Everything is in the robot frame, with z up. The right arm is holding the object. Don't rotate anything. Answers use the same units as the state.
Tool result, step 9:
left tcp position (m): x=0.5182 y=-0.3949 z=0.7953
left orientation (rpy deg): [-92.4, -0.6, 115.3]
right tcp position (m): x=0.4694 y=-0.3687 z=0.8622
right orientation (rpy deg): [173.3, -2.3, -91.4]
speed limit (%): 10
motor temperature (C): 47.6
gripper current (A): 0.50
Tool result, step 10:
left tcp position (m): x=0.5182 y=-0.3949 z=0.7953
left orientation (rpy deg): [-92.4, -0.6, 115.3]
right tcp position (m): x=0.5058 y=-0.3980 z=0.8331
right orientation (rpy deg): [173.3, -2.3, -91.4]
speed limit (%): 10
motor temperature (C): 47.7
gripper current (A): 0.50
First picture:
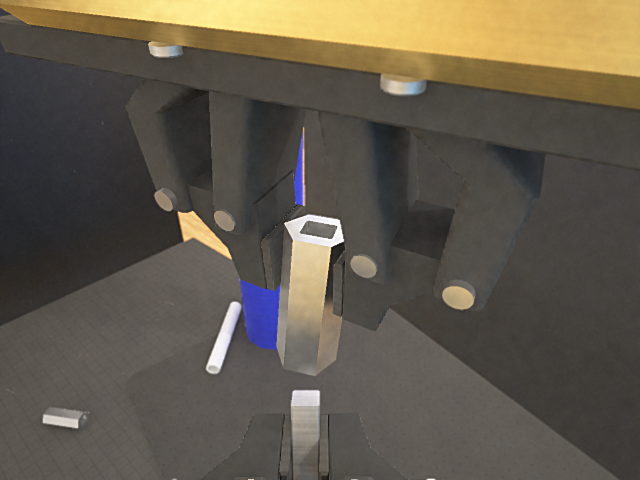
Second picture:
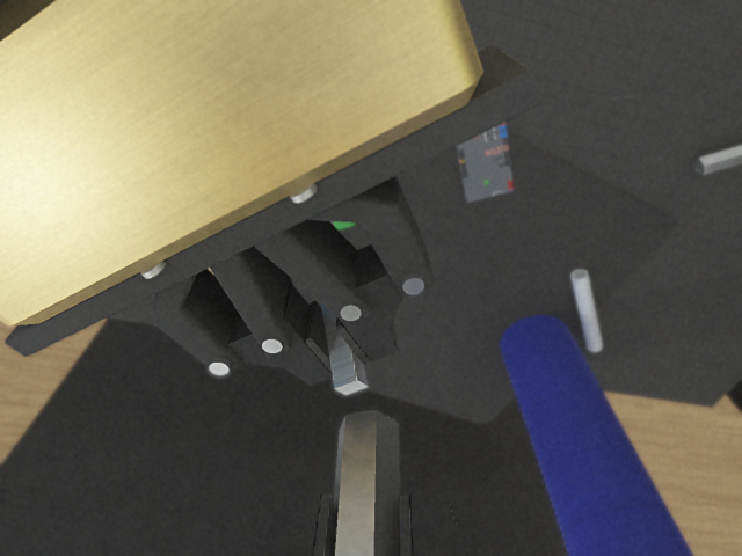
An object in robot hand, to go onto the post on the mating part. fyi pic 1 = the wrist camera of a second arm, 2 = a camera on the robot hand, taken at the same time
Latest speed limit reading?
10%
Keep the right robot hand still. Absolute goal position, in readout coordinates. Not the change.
x=0.5058 y=-0.3980 z=0.8331
